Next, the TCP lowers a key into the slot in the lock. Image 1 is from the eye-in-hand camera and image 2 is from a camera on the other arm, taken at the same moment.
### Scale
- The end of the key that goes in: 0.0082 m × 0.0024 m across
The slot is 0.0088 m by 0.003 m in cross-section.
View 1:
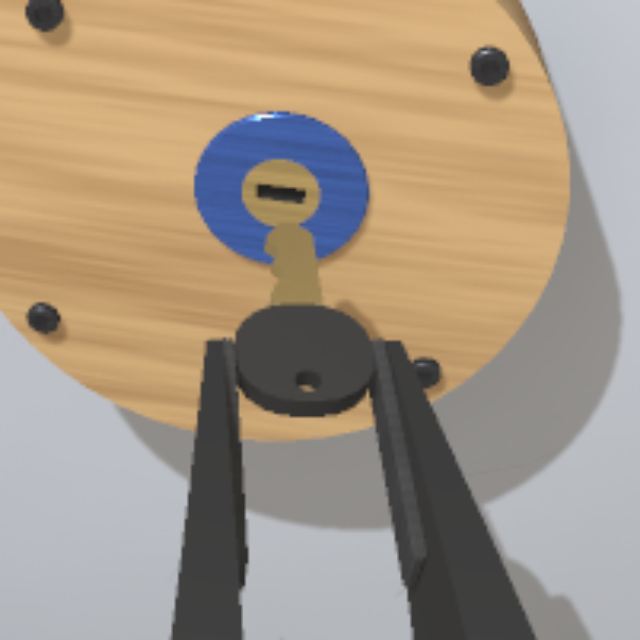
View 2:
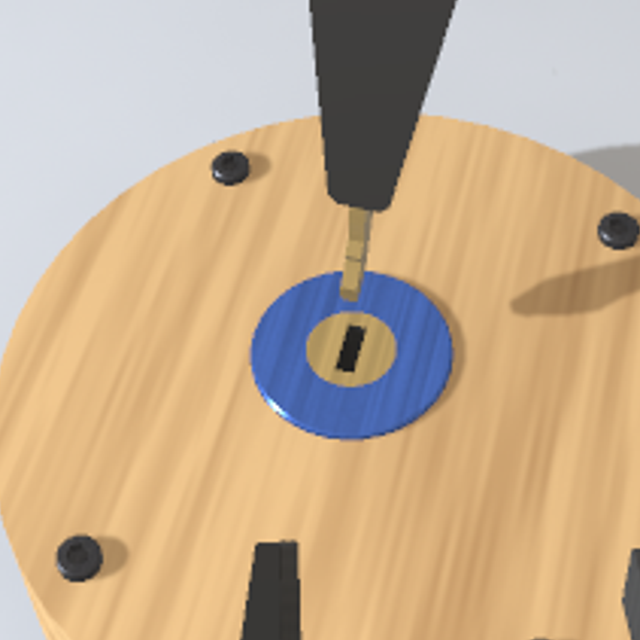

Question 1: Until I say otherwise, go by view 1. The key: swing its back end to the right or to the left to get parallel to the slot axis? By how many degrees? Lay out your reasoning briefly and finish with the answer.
Leading end at [285, 227]
30 mm back along its center line: [302, 350]
If it were straight, that would be at [268, 334]
The difference has a component of 36.7 px to the right
At about 6.68 px/mm, that's 36.7 / 6.68 = 5.5 mm
Its back end leans asin(5.5 / 30) = 11° that way, so its leading end points to the left
So: Left, 11°
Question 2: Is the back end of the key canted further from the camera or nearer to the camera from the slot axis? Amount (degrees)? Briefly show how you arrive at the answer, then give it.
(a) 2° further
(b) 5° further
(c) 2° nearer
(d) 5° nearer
Leading end at [285, 227]
30 mm back along its center line: [302, 350]
If it were straight, that would be at [268, 334]
The difference has a component of 13.0 px further from the camera
At about 5.22 px/mm, that's 13.0 / 5.22 = 2.5 mm
Its back end leans asin(2.5 / 30) = 5° that way, so its leading end points nearer to the camera
So: b
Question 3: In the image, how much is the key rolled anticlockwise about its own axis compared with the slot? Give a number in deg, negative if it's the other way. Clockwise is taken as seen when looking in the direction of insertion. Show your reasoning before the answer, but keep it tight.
Across its leading end, its midline runs from [278, 227] to [293, 227]
Matched to the slot, that would run from [278, 227] to [292, 227]
So it's rolled about 1° anticlockwise
So: +1
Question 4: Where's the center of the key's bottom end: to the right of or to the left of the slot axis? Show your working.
Leading end at [285, 227], slot at [280, 193]
Gap along the axis ≈ 11.1 mm
Pushed straight in, it lands at [291, 194]
Its miss has a component of 10.5 px to the right
Scale that way ≈ 5.57 px/mm
Offset = 10.5 / 5.57 = 1.9 mm
So: Right
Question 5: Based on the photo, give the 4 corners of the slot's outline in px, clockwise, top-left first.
[257, 183], [305, 189], [303, 204], [255, 197]
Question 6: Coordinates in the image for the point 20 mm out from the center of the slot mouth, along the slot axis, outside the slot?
[269, 255]
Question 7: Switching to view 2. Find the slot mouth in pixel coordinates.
[351, 348]
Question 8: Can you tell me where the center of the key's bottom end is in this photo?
[350, 295]
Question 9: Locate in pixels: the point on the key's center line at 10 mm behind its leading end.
[356, 246]
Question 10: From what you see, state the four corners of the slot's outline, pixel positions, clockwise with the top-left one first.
[348, 324], [366, 328], [353, 373], [334, 369]
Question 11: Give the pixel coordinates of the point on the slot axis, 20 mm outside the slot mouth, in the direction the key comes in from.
[345, 268]
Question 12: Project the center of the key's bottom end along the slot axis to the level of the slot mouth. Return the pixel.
[353, 338]
